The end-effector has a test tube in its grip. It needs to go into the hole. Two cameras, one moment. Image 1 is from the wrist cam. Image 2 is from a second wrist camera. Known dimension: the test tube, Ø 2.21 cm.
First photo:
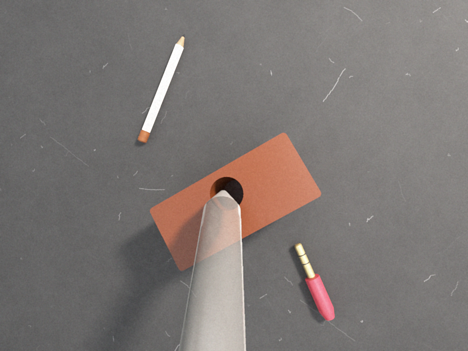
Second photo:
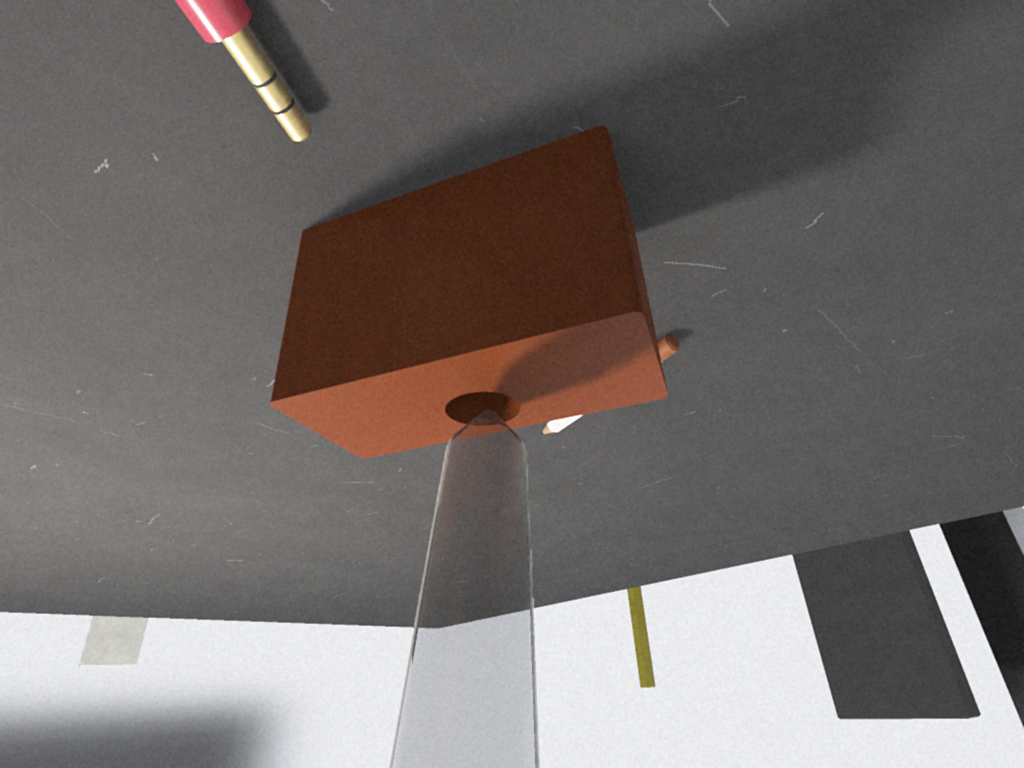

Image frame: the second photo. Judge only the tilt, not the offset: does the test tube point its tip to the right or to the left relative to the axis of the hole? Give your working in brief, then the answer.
Tip at [488, 418]
50 mm back along its center line: [480, 538]
If it were straight, that would be at [493, 594]
The difference has a component of 11.2 px to the left
At about 4.2 px/mm, that's 11.2 / 4.2 = 2.7 mm
Its back end leans asin(2.7 / 50) = 3° that way, so its tip points to the right
Answer: right
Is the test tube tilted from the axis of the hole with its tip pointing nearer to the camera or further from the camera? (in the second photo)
further
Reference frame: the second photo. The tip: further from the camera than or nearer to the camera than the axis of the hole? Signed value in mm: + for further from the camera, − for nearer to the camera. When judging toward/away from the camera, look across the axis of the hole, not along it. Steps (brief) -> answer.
Tip at [488, 418], hole at [482, 409]
Gap along the axis ≈ 2.7 mm
Pushed straight in, it lands at [488, 409]
Its miss has a component of 0.3 px further from the camera
Scale that way ≈ 1.49 px/mm
Offset = 0.3 / 1.49 = 0.2 mm
Answer: 0.2
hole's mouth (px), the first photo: [226, 193]
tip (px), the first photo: [223, 193]
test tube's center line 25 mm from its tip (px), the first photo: [221, 217]
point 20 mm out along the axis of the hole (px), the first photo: [221, 194]
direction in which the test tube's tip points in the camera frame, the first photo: [0.00, -0.48, 0.88]
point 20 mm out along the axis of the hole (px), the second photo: [484, 472]
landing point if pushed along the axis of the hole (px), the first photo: [223, 193]
